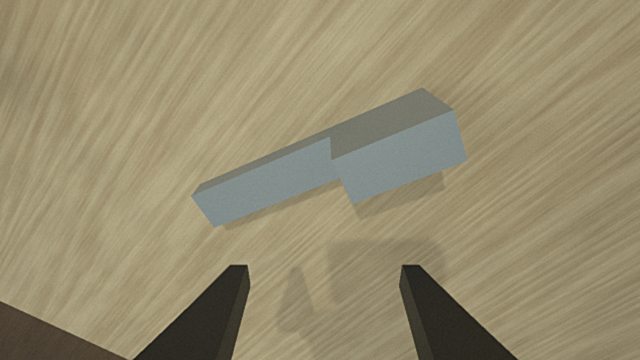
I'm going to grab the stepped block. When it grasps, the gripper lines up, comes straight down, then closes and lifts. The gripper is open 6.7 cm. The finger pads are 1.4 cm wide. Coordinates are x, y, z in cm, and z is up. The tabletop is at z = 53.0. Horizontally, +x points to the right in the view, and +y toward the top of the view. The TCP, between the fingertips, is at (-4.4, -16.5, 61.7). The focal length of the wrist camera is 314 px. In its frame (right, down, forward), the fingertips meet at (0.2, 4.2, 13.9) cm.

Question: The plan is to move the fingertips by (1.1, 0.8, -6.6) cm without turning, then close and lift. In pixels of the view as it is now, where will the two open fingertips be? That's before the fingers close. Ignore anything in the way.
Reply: (288, 188) and (396, 188)

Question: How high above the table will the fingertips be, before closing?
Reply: 2.1 cm

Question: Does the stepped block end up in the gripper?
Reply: No
